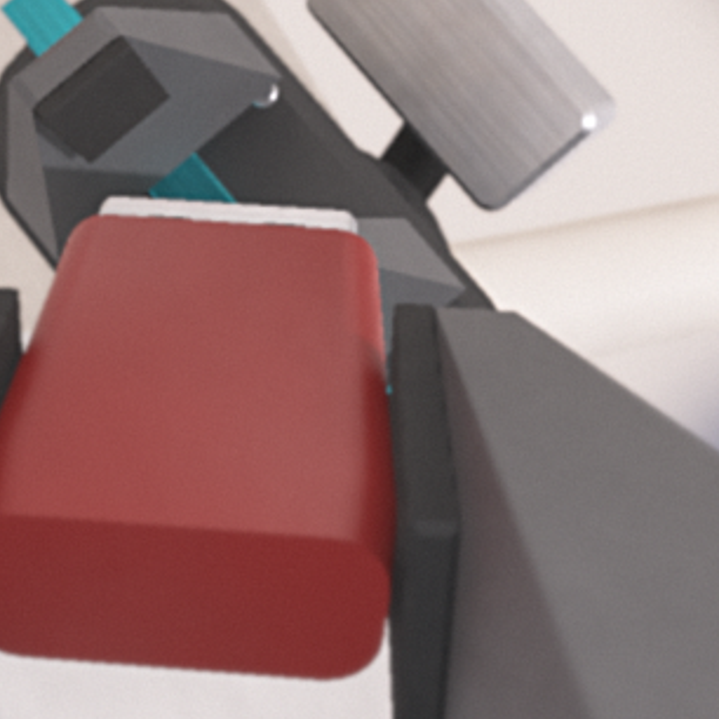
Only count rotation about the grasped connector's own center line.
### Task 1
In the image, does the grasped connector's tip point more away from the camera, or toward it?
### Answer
Away
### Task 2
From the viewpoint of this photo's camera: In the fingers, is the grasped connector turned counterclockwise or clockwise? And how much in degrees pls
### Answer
2 degrees clockwise
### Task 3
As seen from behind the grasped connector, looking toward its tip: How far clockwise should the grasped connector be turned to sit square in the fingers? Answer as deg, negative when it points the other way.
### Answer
-2
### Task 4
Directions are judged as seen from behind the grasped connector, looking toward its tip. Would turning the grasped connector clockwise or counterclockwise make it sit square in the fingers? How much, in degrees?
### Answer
2 degrees counterclockwise
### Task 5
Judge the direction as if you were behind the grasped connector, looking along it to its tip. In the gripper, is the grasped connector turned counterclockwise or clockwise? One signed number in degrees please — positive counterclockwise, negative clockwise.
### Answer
-2
